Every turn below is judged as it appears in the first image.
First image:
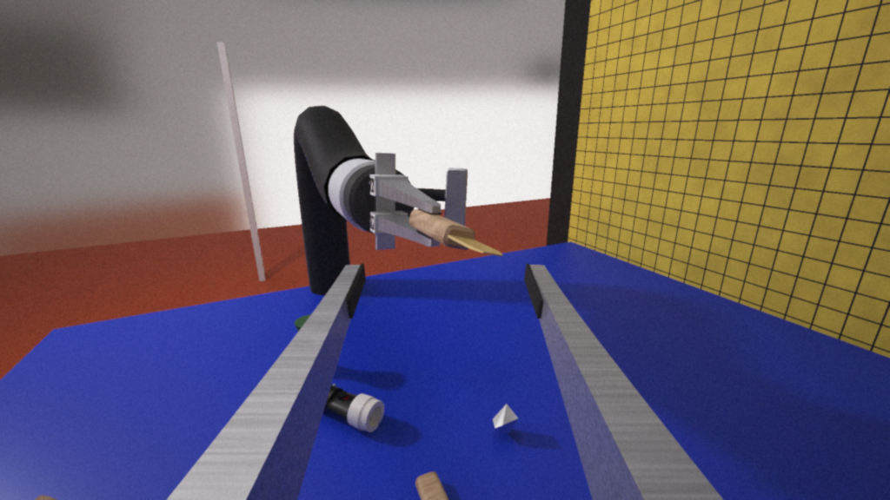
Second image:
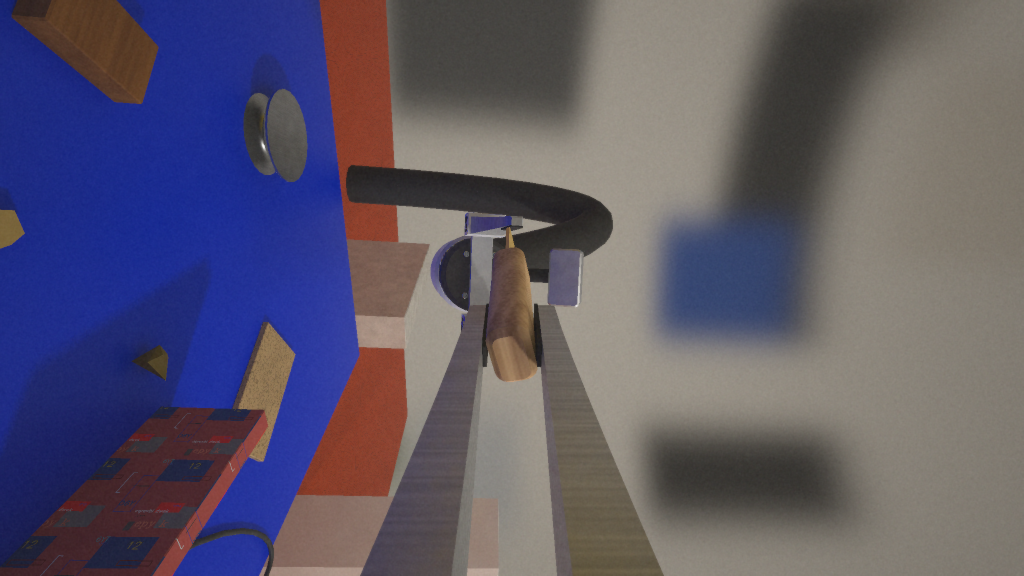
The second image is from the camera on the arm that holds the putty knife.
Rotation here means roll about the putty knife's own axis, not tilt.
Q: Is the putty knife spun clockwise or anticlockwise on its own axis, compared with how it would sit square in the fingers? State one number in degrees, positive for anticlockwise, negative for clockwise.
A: -13
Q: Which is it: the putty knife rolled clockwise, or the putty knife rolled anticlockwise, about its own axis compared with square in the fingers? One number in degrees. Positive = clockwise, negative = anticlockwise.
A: +13
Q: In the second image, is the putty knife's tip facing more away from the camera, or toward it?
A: away
